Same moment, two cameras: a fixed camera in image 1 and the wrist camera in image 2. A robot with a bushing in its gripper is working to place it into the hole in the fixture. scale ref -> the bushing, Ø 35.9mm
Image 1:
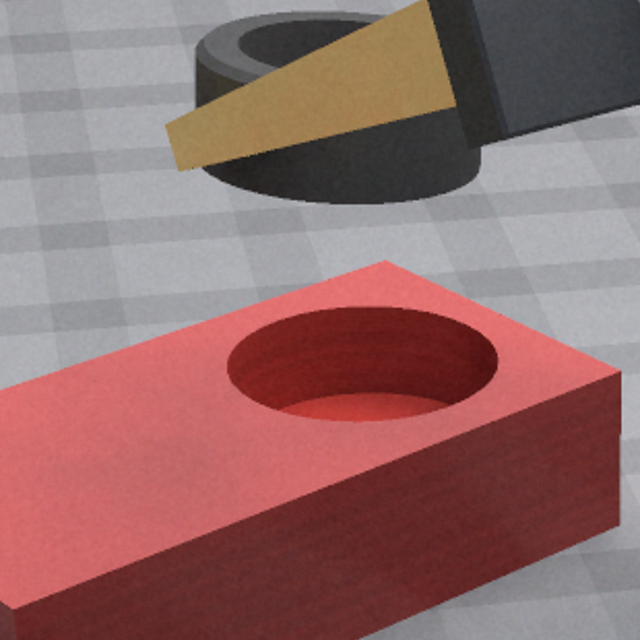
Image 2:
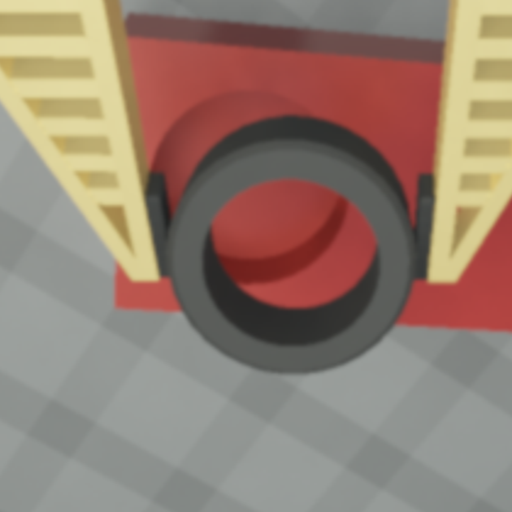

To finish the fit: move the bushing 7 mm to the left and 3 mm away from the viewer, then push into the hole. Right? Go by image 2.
No. Swing the bushing's tail end 5° to the right, pivoting on its leading end. Then make that move, and guide it straight in.
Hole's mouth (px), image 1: (363, 361)
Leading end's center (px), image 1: (338, 158)
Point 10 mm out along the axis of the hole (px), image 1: (360, 293)
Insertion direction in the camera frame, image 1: [-0.03, 0.87, 0.49]
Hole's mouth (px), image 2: (250, 191)
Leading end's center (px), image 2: (295, 231)
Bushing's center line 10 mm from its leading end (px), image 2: (292, 255)
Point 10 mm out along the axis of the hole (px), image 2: (250, 209)
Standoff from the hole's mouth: 32 mm
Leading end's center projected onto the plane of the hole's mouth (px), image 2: (286, 170)
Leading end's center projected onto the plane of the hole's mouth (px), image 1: (347, 385)
